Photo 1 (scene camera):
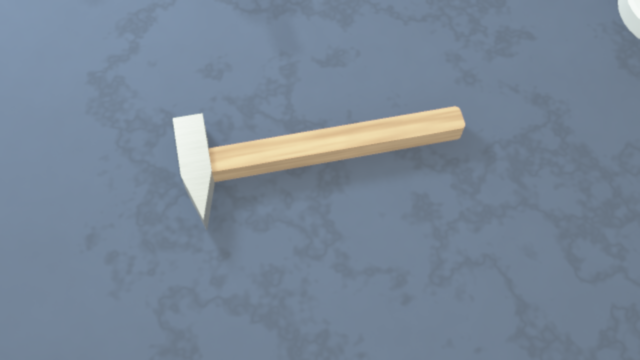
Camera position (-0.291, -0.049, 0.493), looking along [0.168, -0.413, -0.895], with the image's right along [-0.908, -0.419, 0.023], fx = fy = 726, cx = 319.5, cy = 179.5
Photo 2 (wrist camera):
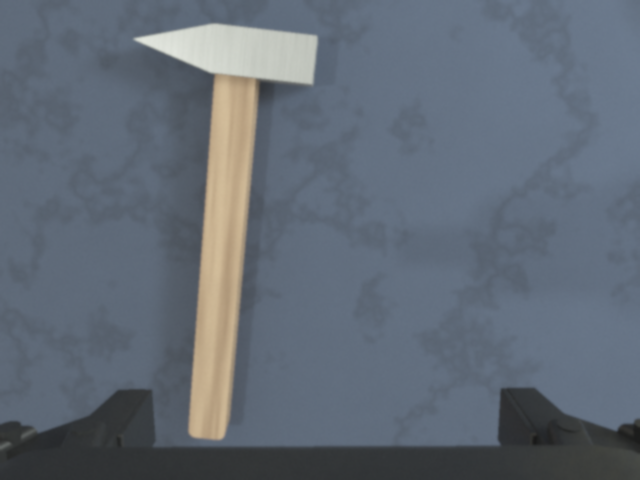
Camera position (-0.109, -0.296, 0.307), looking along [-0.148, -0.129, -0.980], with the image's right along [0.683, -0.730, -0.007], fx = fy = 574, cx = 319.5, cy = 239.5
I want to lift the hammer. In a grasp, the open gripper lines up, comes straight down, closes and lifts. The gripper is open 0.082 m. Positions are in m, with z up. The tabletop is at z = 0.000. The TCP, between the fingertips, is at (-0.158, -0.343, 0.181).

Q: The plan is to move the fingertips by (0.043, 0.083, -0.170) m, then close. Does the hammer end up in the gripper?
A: Yes.

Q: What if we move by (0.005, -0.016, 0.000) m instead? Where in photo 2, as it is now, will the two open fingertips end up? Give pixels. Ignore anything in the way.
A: (218, 441) and (559, 440)

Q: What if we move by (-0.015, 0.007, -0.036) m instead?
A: (139, 375) and (411, 374)

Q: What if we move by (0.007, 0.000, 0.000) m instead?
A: (172, 396) and (518, 395)

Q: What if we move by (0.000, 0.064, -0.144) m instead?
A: (138, 177) and (312, 175)
